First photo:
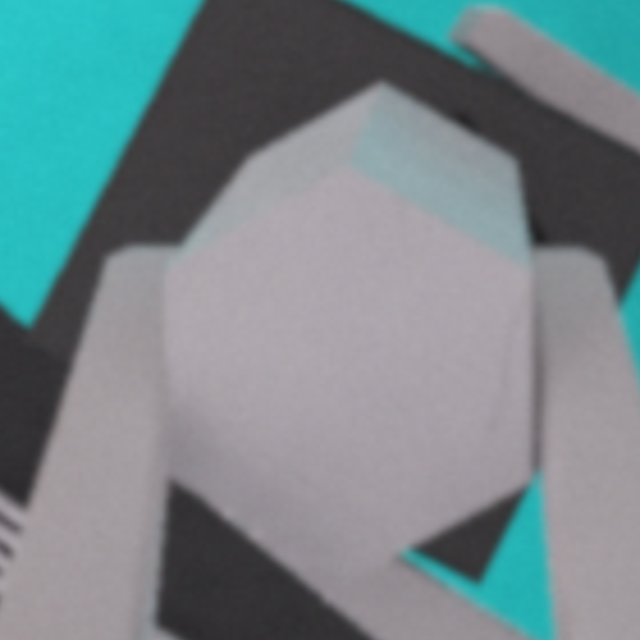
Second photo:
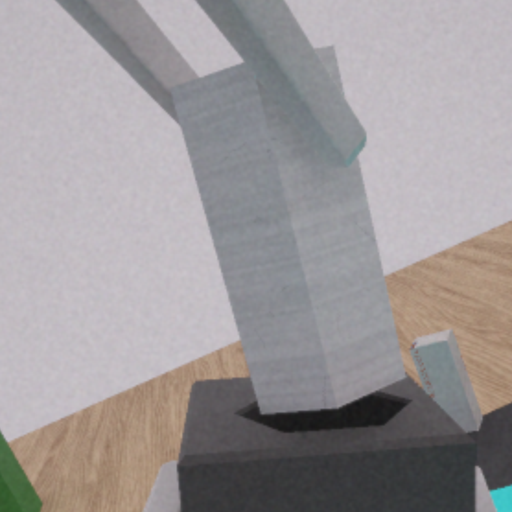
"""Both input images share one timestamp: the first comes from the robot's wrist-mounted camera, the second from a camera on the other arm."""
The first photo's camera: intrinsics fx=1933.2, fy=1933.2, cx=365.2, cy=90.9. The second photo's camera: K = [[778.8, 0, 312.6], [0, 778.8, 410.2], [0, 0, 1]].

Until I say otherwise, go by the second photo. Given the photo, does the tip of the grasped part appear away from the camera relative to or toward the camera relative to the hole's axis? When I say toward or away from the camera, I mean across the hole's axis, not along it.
Away
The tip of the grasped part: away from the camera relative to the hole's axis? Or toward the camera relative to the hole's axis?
Away
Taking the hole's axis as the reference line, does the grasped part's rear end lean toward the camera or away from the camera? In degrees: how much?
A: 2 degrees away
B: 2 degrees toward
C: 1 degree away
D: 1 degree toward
B
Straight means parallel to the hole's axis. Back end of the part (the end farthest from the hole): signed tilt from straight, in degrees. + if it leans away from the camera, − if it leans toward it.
-2°
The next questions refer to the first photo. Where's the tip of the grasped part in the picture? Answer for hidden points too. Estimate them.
(382, 234)
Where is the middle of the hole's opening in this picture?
(393, 257)
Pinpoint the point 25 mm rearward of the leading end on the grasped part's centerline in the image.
(370, 283)
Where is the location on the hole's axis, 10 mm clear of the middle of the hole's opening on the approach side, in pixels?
(397, 259)
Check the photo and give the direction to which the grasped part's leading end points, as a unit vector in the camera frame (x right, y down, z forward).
[0.05, -0.11, 0.99]
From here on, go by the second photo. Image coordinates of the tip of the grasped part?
(330, 384)
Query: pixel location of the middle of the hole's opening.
(323, 406)
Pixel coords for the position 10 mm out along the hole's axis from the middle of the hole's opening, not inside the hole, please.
(321, 357)
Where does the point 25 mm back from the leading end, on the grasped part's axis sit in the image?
(299, 261)
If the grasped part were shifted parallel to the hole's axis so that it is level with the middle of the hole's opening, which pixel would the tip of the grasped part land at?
(330, 402)
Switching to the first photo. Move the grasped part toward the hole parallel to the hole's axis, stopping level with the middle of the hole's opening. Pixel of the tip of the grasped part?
(380, 234)
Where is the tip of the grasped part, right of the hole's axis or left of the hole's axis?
Left
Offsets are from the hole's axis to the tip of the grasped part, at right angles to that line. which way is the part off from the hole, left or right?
left
